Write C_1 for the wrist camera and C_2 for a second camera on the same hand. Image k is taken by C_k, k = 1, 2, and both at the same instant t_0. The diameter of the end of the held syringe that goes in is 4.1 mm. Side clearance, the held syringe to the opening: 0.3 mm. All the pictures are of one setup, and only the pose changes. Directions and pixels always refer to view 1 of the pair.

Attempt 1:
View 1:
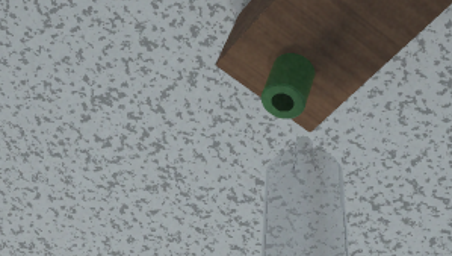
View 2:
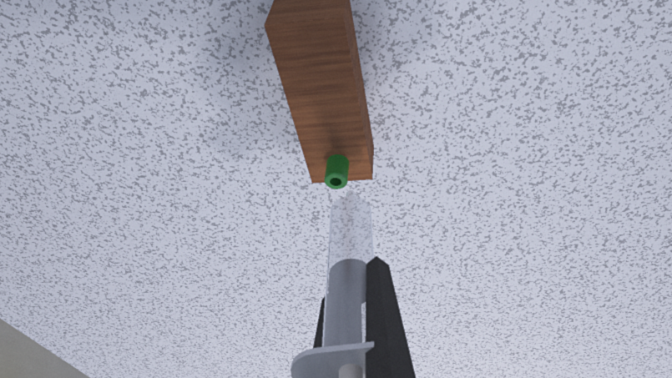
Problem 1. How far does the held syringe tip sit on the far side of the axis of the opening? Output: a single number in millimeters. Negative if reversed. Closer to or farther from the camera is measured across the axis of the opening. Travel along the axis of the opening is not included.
2
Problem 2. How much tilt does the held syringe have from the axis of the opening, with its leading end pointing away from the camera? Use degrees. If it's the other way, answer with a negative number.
9
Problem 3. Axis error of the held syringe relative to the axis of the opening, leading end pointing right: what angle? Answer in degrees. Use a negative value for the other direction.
-10
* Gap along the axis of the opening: 8 mm

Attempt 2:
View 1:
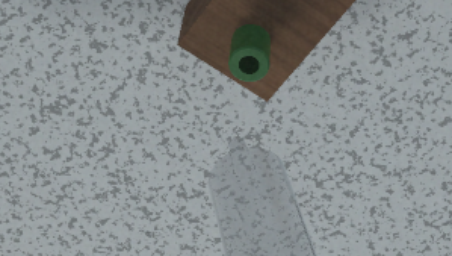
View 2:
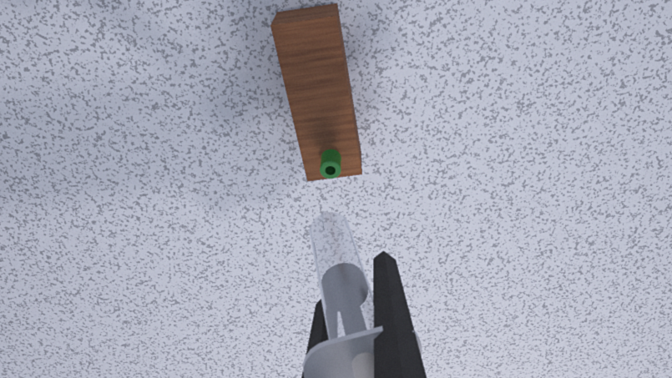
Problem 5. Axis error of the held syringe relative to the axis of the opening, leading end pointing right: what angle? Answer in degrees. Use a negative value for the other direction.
-13
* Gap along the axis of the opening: 30 mm

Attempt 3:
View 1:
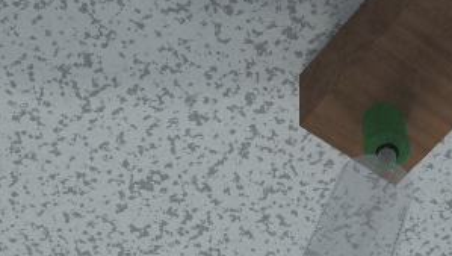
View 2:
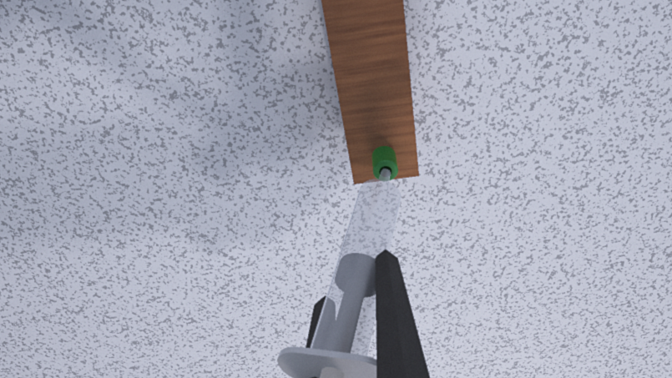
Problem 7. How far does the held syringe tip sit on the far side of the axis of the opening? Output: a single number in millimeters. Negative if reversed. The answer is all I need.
0
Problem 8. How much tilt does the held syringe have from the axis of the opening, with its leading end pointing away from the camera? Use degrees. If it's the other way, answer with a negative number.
5
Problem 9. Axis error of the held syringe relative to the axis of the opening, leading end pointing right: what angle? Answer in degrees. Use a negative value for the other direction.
16
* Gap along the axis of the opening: 1 mm
